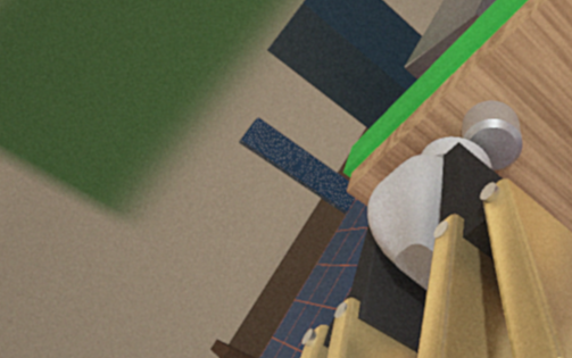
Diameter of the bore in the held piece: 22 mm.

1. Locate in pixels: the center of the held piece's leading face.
[455, 169]

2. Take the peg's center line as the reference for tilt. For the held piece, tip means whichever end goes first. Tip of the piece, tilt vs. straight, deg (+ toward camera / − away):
-2.3°

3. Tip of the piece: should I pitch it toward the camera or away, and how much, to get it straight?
Toward, 2.3°

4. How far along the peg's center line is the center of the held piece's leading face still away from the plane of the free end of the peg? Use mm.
3 mm

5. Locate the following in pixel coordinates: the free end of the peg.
[492, 149]

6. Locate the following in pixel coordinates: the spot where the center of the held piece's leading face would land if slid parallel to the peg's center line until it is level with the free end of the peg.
[455, 165]

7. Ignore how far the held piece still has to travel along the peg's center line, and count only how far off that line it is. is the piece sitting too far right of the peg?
no

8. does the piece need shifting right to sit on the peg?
yes

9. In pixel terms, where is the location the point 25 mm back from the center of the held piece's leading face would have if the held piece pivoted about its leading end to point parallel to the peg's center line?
[454, 213]

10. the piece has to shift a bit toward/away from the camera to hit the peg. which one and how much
toward, 6 mm

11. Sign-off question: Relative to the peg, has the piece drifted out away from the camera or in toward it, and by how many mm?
Out away from the camera, 6 mm

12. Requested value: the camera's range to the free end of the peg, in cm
18.5 cm

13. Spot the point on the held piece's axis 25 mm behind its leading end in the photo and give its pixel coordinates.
[443, 211]

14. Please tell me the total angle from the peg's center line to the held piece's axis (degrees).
7.8

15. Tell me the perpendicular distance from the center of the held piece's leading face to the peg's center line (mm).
15
